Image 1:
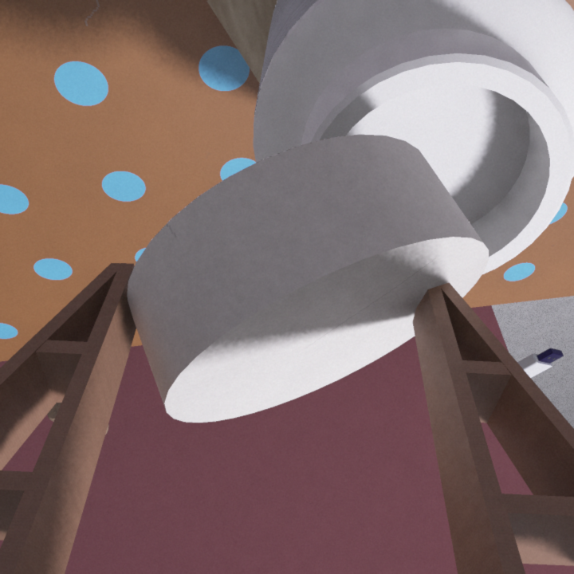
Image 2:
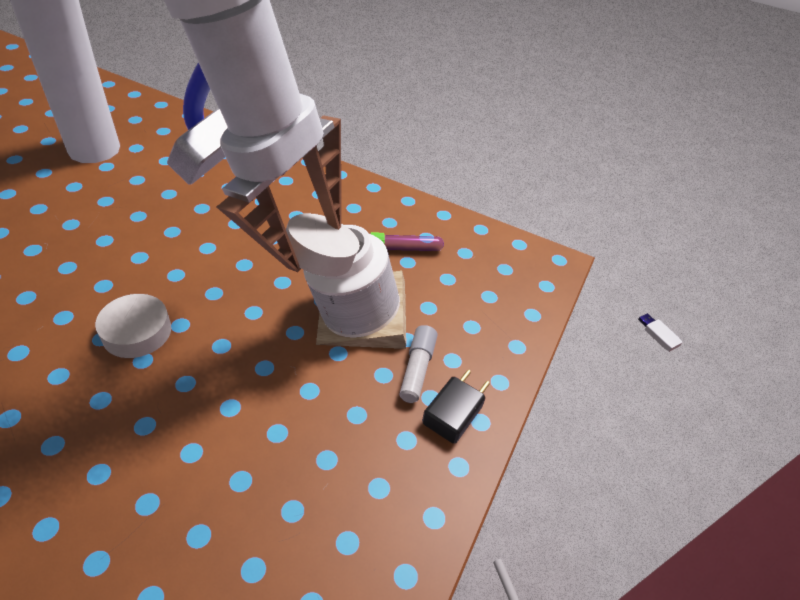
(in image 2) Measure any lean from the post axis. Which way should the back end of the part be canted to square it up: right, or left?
It should be canted left.

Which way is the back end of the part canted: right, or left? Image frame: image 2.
It's canted right.

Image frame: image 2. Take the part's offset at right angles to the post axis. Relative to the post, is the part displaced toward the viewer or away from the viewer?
Toward the viewer

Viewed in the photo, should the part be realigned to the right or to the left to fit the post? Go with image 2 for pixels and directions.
Right

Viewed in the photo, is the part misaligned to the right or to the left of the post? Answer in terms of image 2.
Left

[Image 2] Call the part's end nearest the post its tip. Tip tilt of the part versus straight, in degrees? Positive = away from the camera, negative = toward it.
-2°
